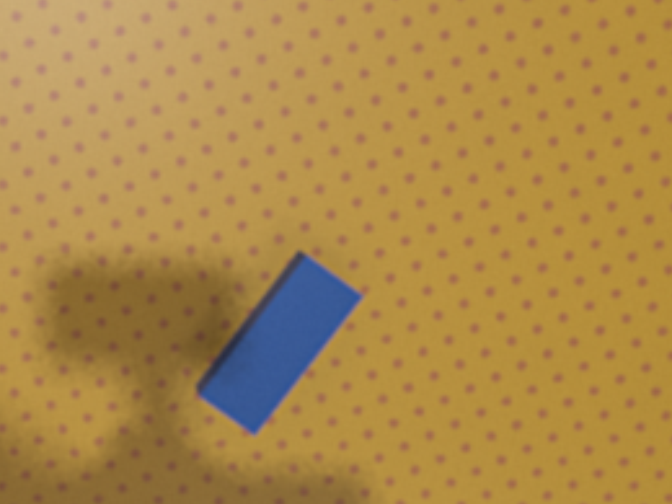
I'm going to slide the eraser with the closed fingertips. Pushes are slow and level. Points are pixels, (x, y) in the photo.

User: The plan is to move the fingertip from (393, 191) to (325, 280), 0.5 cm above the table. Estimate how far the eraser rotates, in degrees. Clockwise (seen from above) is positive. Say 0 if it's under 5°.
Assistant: 0
